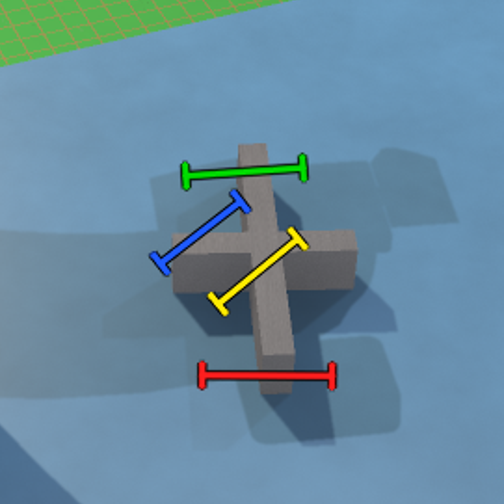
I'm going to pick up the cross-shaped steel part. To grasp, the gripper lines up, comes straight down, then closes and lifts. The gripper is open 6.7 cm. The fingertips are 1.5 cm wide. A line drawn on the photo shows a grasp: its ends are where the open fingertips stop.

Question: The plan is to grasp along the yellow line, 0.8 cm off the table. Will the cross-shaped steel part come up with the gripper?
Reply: Yes
